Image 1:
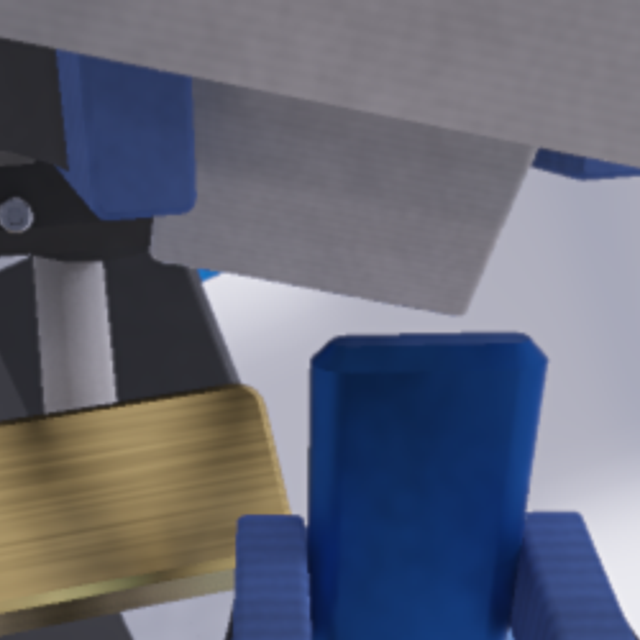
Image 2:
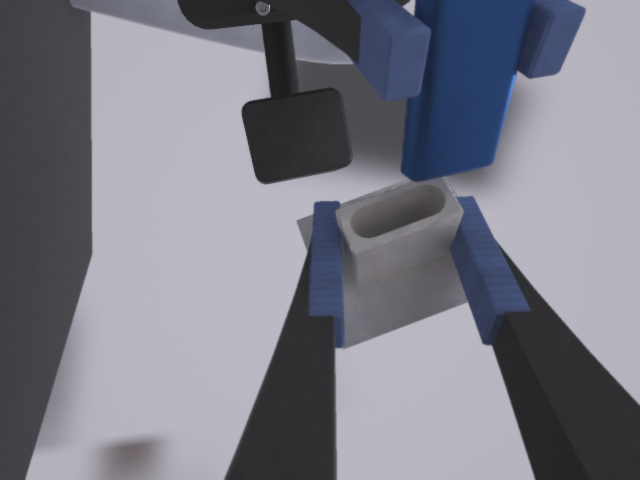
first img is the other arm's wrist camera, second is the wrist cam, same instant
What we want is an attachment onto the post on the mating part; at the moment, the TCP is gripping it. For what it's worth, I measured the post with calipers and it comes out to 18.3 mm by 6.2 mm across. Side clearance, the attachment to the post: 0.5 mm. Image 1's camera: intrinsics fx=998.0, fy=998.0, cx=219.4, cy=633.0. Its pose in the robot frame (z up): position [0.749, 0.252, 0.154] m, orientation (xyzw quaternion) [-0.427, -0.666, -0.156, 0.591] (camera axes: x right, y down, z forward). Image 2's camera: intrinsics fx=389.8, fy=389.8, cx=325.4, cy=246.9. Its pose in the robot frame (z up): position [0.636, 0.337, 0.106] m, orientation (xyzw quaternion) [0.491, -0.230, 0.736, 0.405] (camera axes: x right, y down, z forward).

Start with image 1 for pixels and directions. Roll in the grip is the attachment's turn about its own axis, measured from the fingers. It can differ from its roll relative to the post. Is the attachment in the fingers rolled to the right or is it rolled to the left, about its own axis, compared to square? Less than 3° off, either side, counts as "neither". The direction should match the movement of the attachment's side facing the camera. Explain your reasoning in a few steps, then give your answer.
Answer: Across its leading end, its midline runs from (156, 218) to (461, 276)
Square in the fingers, that would run from (159, 248) to (450, 246)
So it's rolled about 18° to the left
Answer: left

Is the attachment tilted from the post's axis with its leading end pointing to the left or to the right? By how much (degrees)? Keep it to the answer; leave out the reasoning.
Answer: left, 14°

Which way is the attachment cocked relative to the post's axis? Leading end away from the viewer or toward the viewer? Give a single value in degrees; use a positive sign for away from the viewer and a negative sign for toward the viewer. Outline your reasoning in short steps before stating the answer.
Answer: If it were straight, the attachment would be seen about 78° from end-on
It's seen about 58° from end-on
Its rear end leans 78 - 58 = 20° toward the viewer, so its leading end points away from the viewer
Answer: 20
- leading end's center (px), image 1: (311, 247)
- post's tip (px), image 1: (429, 338)
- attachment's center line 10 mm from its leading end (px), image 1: (346, 112)
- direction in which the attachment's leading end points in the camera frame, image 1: [-0.16, 0.57, 0.81]
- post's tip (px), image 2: (446, 171)
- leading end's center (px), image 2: (397, 210)
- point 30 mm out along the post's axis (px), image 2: (426, 282)
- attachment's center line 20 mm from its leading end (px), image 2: (395, 252)
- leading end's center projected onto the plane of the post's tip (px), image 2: (400, 180)
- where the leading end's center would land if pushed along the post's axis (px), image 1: (309, 341)
